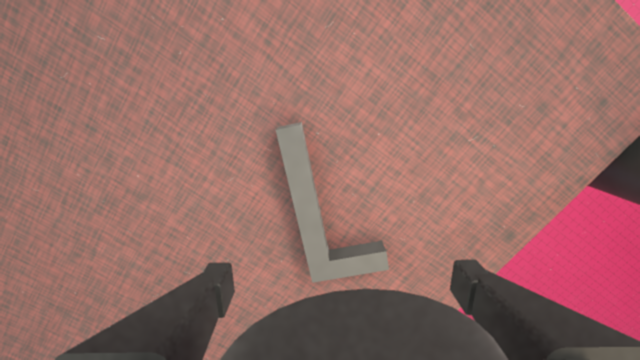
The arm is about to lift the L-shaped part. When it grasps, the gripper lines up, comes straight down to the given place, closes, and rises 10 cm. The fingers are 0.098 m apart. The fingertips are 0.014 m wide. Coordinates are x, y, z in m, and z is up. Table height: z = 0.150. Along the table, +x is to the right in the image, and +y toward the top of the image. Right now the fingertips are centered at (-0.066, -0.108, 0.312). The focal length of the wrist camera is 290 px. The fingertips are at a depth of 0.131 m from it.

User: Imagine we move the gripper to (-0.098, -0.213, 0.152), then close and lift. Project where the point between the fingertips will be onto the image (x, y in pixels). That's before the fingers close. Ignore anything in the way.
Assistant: (298, 267)

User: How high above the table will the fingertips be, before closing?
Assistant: 0.002 m

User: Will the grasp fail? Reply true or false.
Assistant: true
